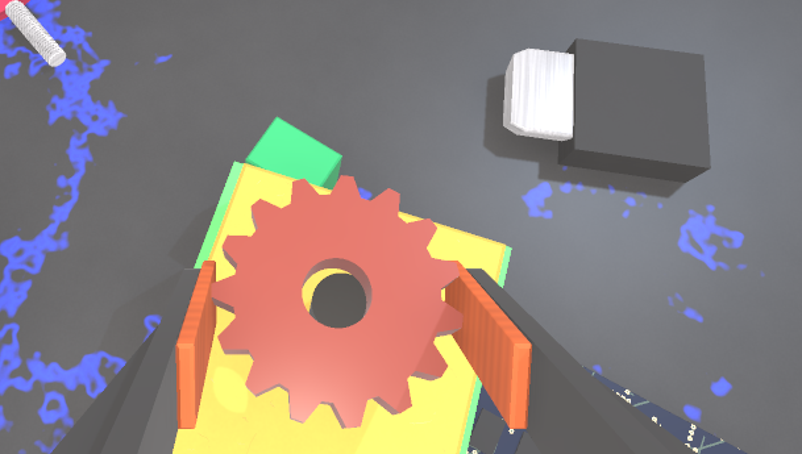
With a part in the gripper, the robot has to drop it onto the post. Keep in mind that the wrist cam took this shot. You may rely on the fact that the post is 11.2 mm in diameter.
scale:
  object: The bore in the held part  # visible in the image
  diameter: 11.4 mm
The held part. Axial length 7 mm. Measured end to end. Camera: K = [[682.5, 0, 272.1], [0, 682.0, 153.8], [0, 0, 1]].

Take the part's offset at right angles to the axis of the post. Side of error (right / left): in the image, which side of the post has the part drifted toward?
Left
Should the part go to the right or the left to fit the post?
It should go to the right.
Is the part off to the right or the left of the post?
It's off to the left.
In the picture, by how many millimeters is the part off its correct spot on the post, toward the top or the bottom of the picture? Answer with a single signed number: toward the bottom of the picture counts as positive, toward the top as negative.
+0.9 mm
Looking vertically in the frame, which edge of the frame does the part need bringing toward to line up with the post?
The top edge
